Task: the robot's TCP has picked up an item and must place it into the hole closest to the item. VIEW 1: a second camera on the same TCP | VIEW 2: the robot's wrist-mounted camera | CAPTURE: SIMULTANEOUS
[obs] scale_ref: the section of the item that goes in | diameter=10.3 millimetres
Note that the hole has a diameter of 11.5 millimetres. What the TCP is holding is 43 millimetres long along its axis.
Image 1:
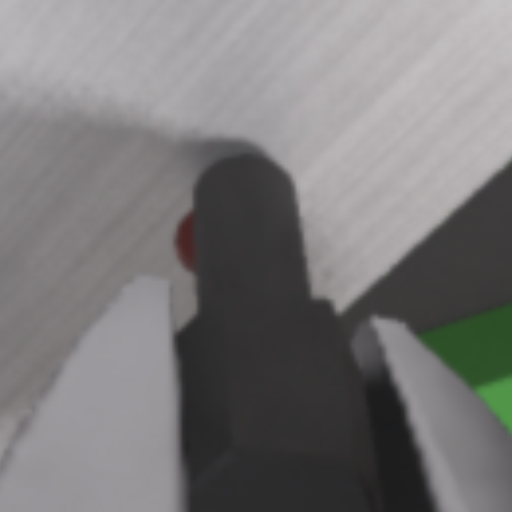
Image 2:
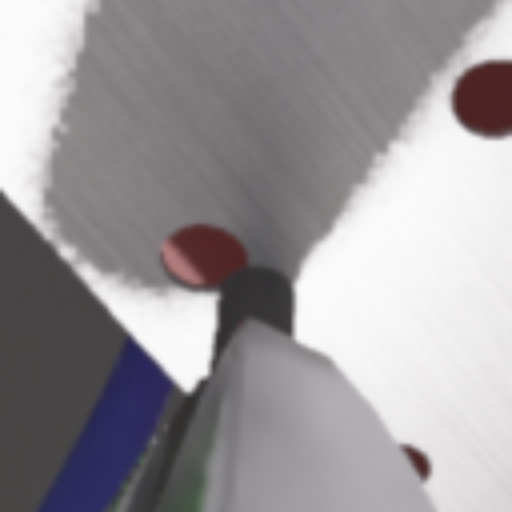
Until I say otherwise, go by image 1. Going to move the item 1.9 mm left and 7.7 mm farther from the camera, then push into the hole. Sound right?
Yes. It's already straight, so go ahead.
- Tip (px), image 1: (244, 197)
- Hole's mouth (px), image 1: (229, 241)
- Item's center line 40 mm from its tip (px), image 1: (271, 503)
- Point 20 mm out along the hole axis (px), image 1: (237, 371)
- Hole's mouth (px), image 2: (204, 260)
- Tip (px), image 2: (257, 297)
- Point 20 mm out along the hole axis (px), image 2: (189, 358)
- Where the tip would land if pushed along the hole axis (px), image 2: (259, 283)
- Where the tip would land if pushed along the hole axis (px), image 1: (242, 180)
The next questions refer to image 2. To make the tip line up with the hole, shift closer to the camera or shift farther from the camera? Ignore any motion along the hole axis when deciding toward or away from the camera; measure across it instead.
Closer
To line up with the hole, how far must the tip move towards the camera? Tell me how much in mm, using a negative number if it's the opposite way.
2.6
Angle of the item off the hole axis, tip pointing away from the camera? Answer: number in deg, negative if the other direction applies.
0
